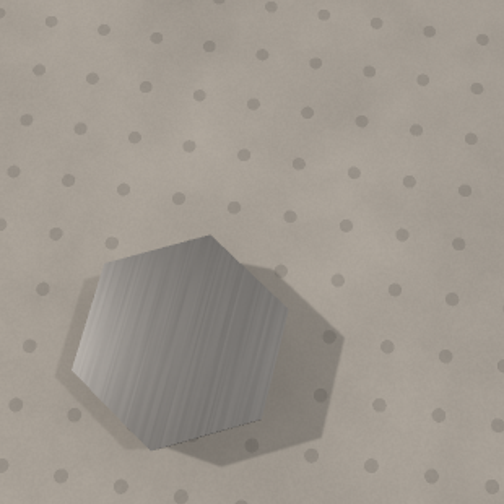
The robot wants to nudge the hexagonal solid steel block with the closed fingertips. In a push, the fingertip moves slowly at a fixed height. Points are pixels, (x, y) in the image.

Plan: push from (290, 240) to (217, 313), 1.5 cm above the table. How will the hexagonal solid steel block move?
It slides along with almost no turn.
